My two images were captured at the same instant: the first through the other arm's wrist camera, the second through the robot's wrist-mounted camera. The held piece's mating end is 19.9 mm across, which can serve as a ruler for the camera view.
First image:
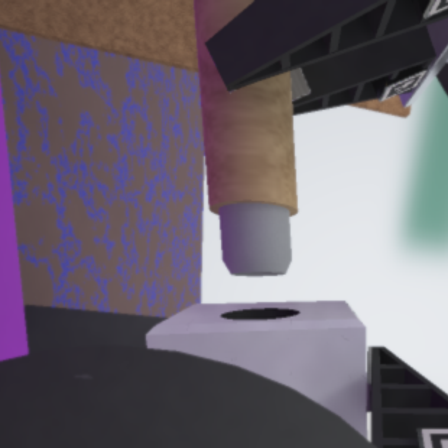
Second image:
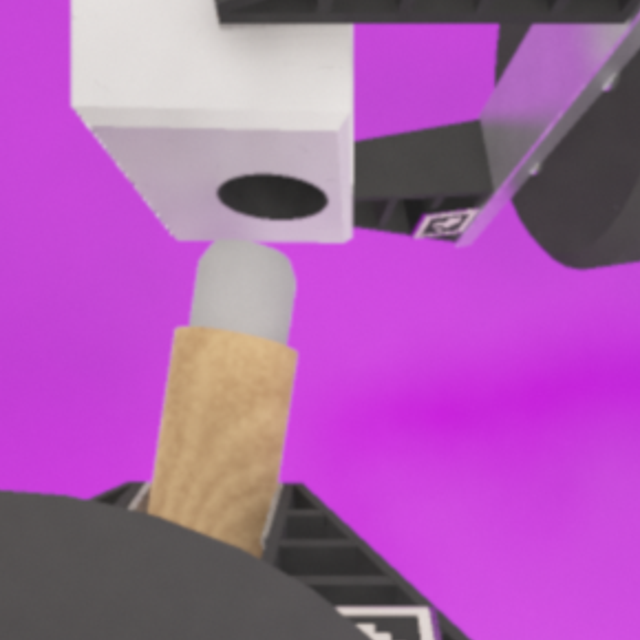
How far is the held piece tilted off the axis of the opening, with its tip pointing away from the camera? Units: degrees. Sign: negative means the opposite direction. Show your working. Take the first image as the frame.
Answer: If it were straight, the held piece would be seen about 86° from end-on
It's seen about 95° from end-on
Its rear end leans 95 - 86 = 9° away from the camera, so its tip points toward the camera
Answer: -9
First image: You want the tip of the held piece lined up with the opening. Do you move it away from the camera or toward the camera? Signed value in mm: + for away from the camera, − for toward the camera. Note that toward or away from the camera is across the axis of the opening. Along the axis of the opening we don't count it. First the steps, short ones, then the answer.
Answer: The first image: tip at (258, 274), opening at (261, 313)
The second image: tip at (251, 254), opening at (273, 199)
Let g be the gap along the axis, d the offset away from the first image's camera, and s the offset to the right in the first image
s ≈ 0.1 mm
In the first image it looks 11.7 mm out along the axis: 0.99 g + 0.15 d = 11.7
In the second image it looks -4.5 mm across the axis (right is positive): -0.97 d - 0.23 s = -4.5
Solving: g = 11.1 mm, d = 4.6 mm
Answer: -4.6
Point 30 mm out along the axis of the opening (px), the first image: (253, 206)
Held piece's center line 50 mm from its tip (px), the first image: (247, 98)
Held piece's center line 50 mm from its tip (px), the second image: (214, 494)
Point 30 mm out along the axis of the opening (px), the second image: (272, 346)
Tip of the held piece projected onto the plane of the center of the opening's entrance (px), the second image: (251, 199)
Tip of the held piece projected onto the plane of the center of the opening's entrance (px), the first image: (261, 311)
